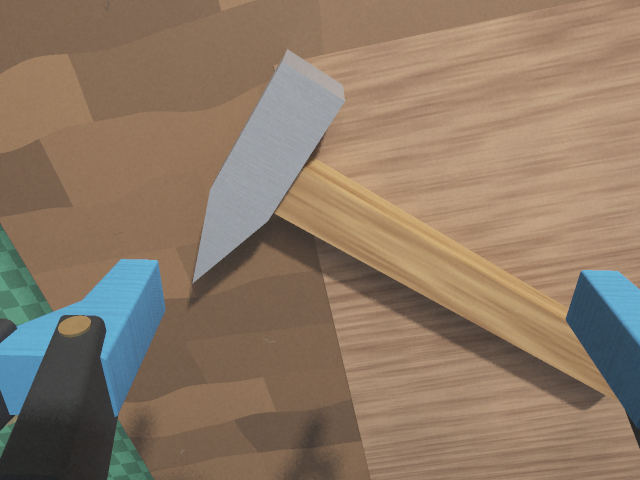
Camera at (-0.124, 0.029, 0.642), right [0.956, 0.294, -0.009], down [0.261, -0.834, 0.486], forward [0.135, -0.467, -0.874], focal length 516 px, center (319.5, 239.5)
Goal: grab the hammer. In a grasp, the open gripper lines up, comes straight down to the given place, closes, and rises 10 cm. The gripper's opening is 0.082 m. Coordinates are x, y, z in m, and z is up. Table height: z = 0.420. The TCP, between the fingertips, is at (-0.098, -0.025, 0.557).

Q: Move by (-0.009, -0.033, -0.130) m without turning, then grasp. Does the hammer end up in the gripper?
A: Yes.

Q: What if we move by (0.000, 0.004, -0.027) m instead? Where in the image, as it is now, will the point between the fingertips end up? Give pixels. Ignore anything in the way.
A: (364, 214)

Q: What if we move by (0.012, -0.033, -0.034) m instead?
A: (358, 323)

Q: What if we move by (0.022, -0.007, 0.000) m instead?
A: (456, 343)

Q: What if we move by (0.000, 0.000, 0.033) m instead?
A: (383, 421)

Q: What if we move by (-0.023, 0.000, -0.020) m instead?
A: (264, 216)

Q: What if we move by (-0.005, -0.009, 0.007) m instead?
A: (333, 342)

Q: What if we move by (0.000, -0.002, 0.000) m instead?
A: (365, 297)
